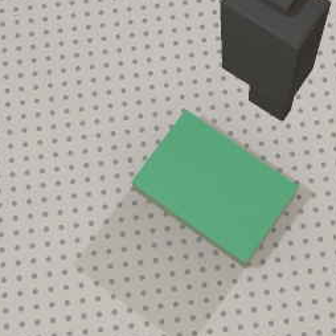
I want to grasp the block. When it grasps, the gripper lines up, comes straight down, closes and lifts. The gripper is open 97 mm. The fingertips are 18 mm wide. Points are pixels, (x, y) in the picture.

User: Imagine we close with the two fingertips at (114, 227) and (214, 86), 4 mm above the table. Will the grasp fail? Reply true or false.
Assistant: false
